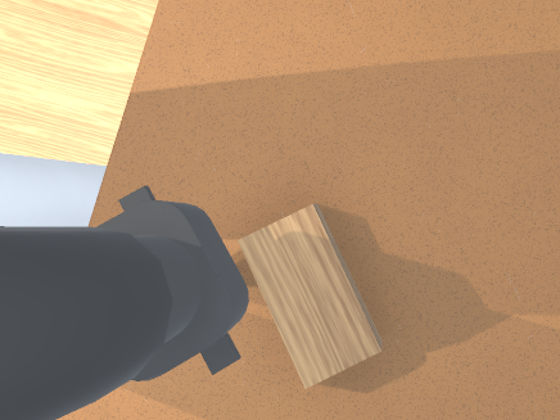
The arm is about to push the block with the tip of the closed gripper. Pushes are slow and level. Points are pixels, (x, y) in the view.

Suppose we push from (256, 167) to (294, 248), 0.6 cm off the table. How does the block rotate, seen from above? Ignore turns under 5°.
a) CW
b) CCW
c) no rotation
c
